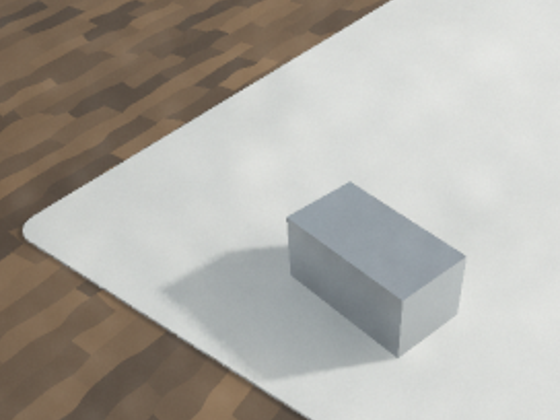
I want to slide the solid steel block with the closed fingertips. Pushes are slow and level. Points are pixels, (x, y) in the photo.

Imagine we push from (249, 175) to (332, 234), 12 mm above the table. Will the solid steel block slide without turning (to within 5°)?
Yes.
